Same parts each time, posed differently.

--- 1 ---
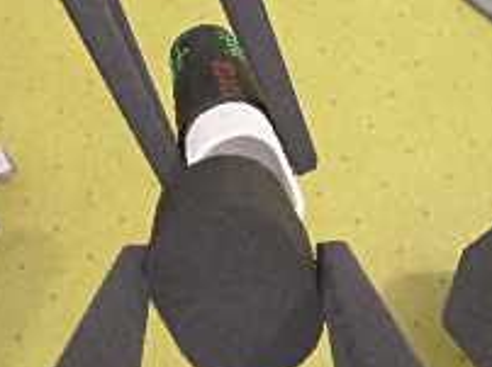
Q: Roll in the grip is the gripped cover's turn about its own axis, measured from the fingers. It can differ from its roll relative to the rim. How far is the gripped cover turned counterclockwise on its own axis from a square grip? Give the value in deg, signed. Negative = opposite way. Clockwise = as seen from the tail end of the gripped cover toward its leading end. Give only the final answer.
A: 26

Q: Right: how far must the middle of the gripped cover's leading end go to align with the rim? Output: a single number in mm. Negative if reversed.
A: 4.0

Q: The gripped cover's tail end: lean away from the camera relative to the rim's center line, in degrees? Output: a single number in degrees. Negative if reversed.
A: 1

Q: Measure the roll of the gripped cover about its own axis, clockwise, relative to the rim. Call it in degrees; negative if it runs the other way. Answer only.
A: -4

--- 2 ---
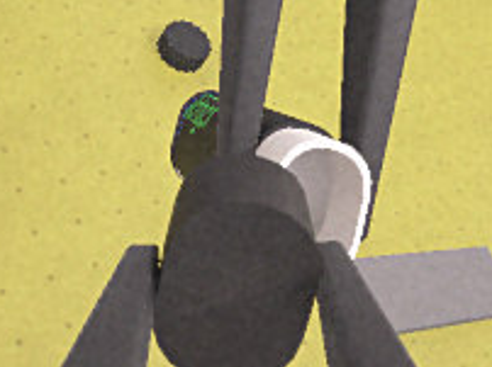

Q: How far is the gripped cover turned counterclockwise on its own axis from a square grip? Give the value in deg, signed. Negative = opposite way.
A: -15

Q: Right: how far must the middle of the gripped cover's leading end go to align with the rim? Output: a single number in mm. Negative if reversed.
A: 15.7

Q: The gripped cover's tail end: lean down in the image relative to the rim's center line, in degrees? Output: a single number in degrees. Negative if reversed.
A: 14

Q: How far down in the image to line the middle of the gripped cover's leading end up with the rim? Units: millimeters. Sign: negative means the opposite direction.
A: -2.1

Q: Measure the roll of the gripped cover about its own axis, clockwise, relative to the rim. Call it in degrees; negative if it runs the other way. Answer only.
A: -2

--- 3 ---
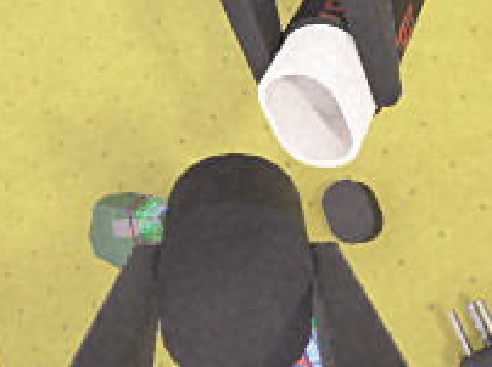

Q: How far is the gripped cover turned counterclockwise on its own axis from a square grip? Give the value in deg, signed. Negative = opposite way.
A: 0

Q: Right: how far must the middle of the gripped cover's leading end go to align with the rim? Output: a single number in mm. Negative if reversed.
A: 2.2

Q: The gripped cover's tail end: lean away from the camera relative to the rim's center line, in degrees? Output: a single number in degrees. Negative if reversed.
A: -29

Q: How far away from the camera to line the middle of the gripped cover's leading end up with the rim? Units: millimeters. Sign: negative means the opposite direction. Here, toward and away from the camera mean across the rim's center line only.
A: 2.0

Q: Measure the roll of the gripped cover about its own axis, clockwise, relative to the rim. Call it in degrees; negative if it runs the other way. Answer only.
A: 21

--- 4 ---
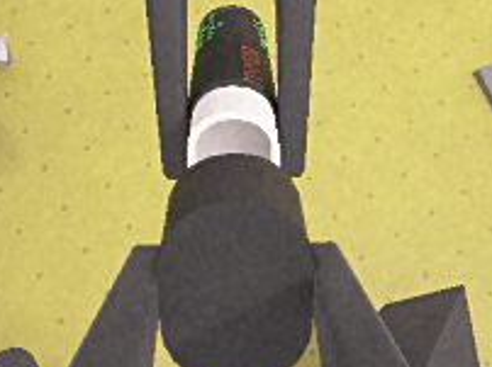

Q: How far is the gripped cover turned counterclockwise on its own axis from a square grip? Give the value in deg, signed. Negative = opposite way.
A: 0

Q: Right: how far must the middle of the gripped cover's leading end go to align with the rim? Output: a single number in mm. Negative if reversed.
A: 0.0

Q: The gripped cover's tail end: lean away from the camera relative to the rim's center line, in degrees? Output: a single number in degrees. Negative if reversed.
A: 0

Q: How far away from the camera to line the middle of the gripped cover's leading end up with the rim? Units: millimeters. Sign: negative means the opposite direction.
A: 0.0

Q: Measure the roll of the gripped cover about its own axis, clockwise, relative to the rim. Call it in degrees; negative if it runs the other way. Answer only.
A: 0

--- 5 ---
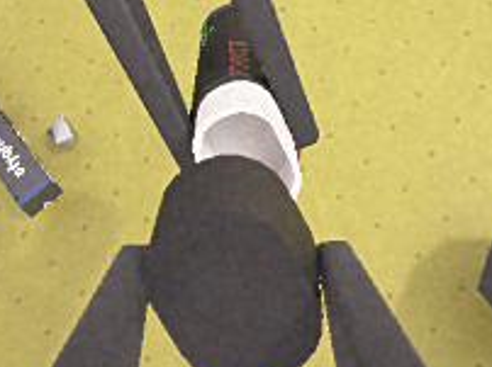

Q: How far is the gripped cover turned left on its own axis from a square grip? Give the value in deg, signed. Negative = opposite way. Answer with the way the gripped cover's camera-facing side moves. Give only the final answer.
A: 27

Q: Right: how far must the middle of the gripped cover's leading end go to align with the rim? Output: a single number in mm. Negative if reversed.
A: 2.2

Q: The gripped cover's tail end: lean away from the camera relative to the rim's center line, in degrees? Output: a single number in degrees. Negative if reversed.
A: 3

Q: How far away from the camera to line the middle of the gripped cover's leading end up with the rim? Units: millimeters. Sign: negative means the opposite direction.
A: -0.2

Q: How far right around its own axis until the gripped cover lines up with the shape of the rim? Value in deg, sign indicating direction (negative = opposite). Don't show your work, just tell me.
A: 2

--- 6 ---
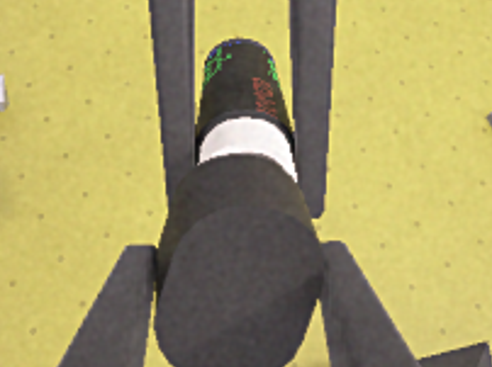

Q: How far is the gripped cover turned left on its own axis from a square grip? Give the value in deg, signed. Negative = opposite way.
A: -18

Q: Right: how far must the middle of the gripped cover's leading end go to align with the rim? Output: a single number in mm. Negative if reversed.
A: 2.9

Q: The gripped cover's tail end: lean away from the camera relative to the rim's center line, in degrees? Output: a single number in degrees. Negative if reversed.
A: 5

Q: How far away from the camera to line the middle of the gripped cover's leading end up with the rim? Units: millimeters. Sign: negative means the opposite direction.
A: 0.4

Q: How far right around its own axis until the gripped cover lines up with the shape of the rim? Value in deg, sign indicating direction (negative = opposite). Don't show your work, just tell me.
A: -18

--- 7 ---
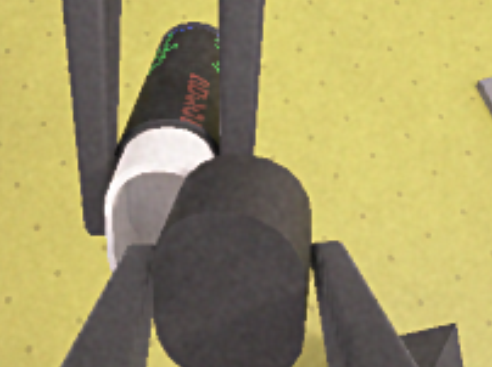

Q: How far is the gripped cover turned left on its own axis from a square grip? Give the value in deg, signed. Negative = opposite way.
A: 0

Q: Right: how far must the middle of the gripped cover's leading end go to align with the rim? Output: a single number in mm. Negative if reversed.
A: -13.7

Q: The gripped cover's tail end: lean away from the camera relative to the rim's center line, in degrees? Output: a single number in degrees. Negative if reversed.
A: 5

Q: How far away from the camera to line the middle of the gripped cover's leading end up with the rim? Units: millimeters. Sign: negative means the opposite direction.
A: 2.6

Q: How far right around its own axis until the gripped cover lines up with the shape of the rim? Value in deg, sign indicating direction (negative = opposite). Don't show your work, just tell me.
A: 0

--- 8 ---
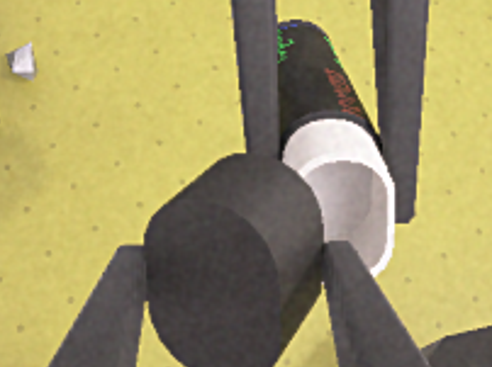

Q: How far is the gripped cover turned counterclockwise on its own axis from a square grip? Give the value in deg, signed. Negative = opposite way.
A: 2

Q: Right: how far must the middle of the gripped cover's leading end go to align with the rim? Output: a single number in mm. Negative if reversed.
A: 13.5

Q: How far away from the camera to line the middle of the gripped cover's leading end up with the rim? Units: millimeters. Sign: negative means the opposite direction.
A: 2.9

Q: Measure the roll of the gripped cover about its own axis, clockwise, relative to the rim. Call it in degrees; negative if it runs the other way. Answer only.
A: -1
